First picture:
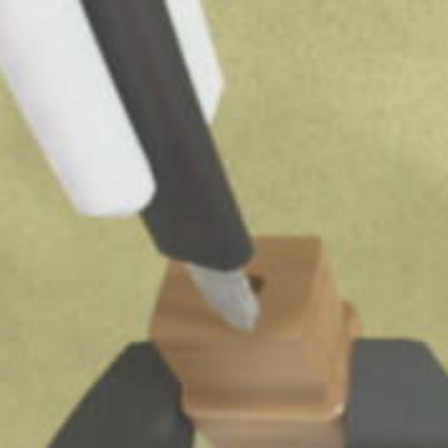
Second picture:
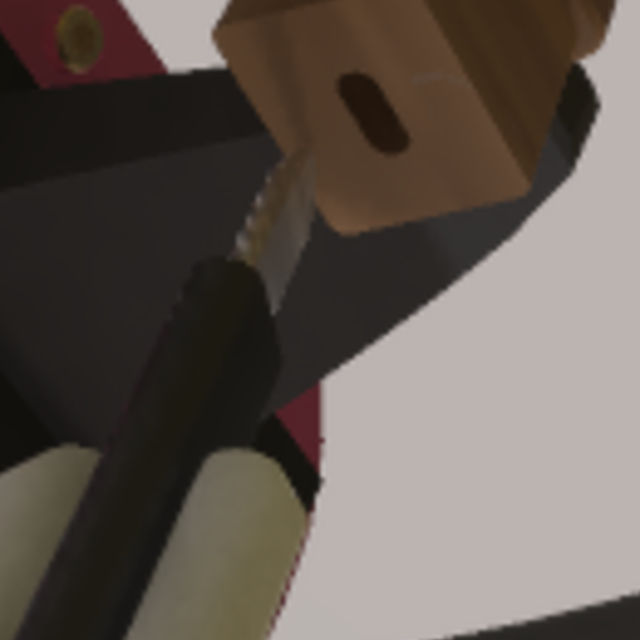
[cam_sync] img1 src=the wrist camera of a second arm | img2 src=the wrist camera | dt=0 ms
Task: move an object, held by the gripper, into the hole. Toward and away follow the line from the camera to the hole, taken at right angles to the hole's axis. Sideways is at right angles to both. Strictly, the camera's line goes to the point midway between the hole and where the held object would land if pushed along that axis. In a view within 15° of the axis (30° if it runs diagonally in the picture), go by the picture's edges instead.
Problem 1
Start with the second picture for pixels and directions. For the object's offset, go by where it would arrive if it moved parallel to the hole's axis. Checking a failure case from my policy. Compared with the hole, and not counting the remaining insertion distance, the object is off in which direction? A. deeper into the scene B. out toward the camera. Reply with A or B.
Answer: A
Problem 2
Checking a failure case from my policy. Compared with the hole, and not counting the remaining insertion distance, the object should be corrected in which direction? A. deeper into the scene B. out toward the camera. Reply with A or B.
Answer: B
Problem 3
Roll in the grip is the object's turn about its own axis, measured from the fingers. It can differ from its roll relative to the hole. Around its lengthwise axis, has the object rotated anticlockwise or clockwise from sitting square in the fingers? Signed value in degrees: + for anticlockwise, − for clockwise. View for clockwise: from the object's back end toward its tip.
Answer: 0
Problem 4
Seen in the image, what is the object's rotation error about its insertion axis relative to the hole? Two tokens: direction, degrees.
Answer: clockwise 17
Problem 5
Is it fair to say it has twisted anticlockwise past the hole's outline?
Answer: No
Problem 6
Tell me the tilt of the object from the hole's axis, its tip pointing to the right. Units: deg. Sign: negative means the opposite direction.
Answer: 0
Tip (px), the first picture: x=242, y=326
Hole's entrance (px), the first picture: x=234, y=284
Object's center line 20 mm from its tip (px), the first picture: x=166, y=164
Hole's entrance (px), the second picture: x=373, y=113
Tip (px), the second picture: x=308, y=159
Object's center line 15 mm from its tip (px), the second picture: x=208, y=383
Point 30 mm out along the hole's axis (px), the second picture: x=160, y=618
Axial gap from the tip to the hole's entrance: 0 mm
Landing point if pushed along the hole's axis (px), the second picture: x=309, y=157
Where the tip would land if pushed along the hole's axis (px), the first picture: x=243, y=327
